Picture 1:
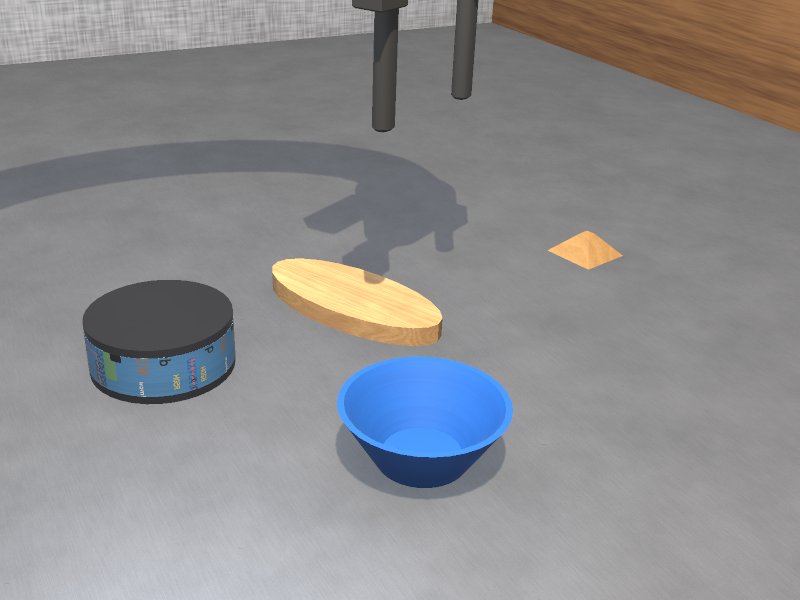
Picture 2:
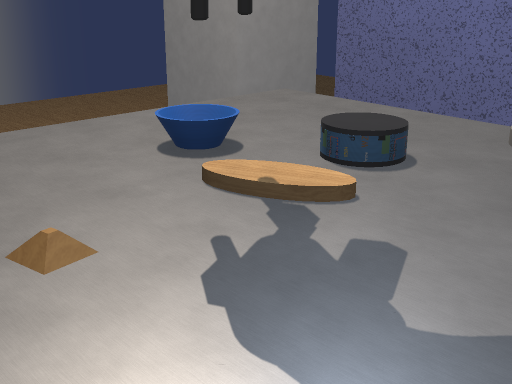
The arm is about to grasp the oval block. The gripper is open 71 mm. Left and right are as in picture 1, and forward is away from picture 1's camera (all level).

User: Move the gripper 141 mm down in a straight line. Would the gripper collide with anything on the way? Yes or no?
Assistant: Yes
